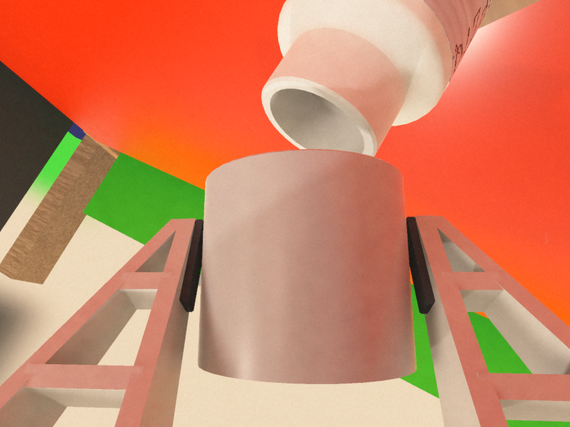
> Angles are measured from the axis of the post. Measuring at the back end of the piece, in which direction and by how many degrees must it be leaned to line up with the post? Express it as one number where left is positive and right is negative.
+30.2°
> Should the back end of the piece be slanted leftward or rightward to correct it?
It should be slanted leftward.
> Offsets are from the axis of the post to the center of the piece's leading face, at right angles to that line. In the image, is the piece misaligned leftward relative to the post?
No
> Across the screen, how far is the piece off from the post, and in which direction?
3.9 mm to the right
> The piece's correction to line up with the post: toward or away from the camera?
Away
